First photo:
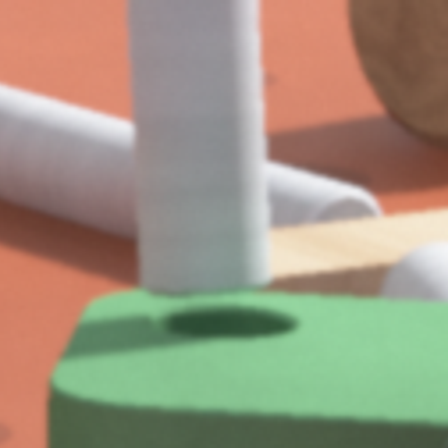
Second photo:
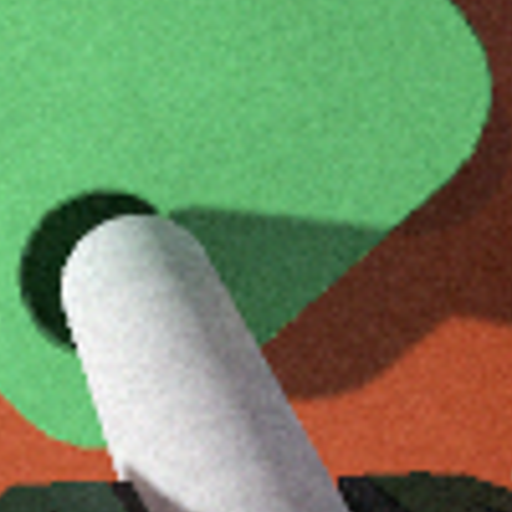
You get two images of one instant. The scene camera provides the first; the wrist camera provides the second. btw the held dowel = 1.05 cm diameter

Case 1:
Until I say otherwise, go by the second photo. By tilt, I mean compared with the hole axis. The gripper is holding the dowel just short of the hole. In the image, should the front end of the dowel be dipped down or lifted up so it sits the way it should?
down
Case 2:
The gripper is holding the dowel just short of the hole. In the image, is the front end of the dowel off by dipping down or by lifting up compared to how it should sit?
up
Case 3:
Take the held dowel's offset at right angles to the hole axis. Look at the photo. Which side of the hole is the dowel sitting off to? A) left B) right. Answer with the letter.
B
